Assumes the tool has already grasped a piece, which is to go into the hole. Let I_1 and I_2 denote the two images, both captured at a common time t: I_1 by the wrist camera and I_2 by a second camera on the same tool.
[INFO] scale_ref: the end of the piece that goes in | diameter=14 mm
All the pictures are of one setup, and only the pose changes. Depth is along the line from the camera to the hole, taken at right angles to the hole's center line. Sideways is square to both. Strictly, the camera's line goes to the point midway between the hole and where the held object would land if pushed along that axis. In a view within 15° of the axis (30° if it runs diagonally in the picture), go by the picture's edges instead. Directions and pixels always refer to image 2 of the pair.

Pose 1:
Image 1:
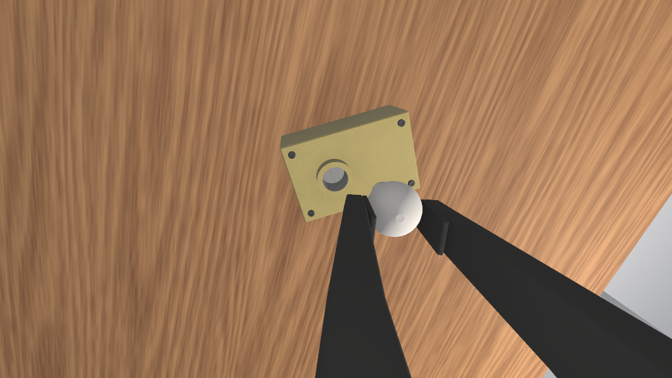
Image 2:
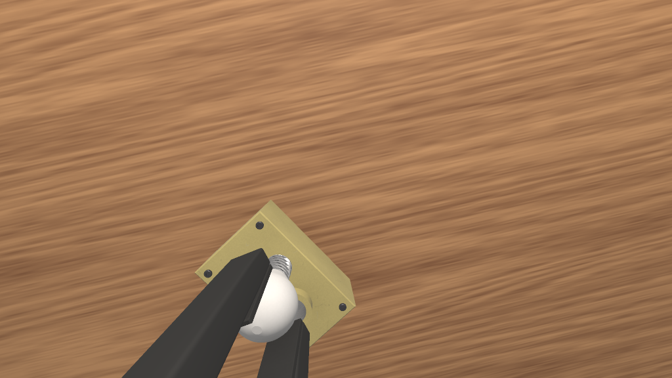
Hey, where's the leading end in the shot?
(279, 265)

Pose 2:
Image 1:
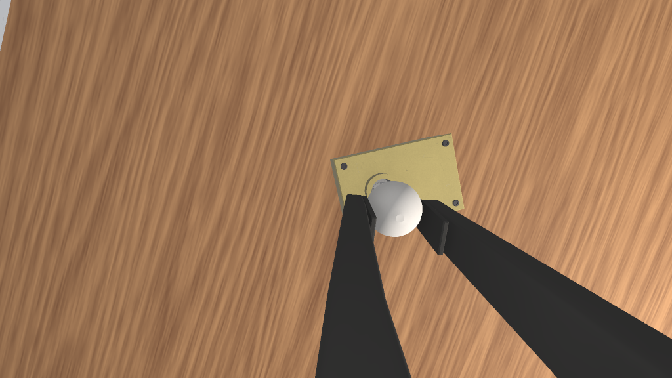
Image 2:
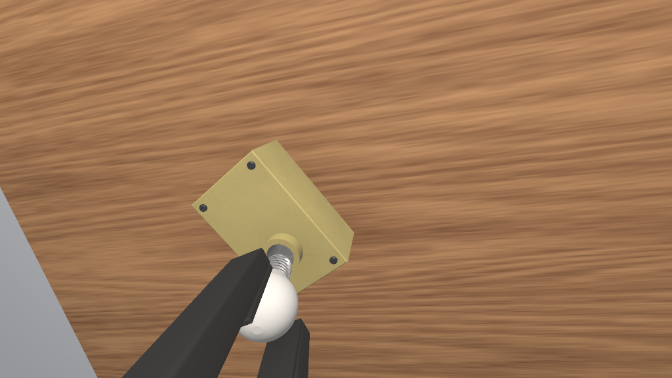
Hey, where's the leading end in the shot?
(279, 265)

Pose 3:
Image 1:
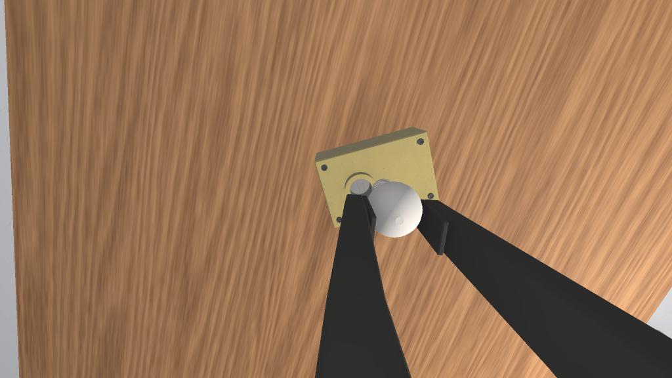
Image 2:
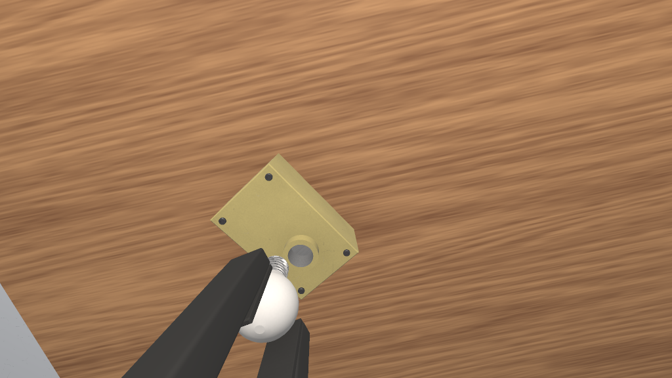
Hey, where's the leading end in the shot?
(275, 267)
